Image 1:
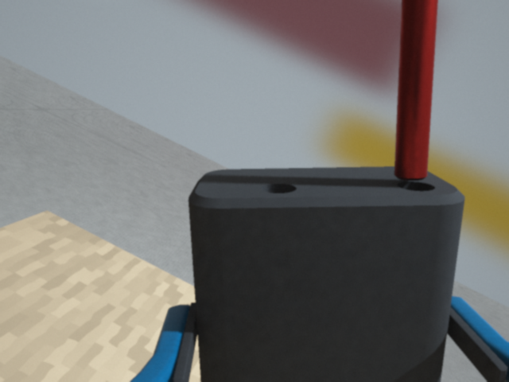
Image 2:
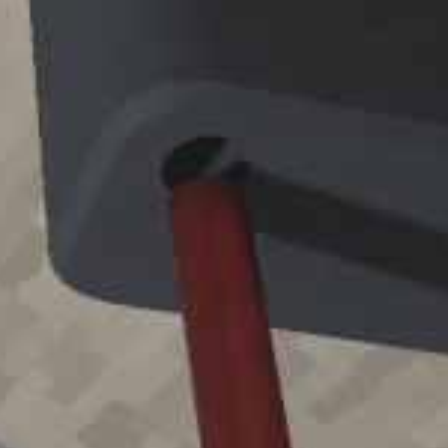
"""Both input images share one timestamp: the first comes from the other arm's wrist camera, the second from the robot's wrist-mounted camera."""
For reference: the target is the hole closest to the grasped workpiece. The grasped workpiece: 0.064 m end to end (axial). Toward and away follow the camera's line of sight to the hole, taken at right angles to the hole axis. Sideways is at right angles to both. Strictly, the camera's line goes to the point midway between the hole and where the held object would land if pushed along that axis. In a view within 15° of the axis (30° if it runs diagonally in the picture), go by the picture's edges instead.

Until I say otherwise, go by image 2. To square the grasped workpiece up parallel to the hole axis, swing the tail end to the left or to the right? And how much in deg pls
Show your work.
Tip at (205,196)
20 mm back along its center line: (239,410)
If it were straight, that would be at (240,402)
The difference has a component of 2.5 px to the left
At about 14.26 px/mm, that's 2.5 / 14.26 = 0.2 mm
Its tail end leans asin(0.2 / 20) = 1° that way, so its tip points to the right
=> 1 degree right

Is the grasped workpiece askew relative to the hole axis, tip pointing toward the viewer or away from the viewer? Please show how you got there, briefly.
If it were straight, the grasped workpiece would be seen about 47° from end-on
It's seen about 50° from end-on
Its tail end leans 50 - 47 = 3° away from the viewer, so its tip points toward the viewer
=> Toward

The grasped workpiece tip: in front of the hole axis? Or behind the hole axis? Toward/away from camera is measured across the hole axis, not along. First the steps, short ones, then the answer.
Image 2: tip at (205,196), hole at (206,168)
Image 1: tip at (410,178), hole at (415,186)
Let g be the gap along the axis, d the offset away from image 2's camera, and s the offset to the right in image 2
s ≈ -0.4 mm
In image 2 it looks 2.1 mm out along the axis: 0.72 g + 0.69 d = 2.1
In image 1 it looks -1.2 mm across the axis (right is positive): -0.77 d - 0.63 s = -1.2
Solving: g = 1.1 mm, d = 1.9 mm
=> Behind

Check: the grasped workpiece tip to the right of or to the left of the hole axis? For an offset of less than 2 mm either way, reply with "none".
none

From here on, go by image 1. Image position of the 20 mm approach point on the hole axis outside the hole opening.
(425,82)

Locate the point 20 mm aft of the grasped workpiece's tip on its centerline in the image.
(415,75)

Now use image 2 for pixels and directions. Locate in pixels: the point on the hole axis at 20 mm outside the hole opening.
(242,372)

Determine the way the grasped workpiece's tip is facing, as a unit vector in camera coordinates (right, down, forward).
[-0.05, -0.81, 0.59]

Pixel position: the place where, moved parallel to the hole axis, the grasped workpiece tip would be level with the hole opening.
(203,185)

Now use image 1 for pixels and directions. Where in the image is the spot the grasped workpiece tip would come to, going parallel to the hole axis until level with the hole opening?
(409,183)
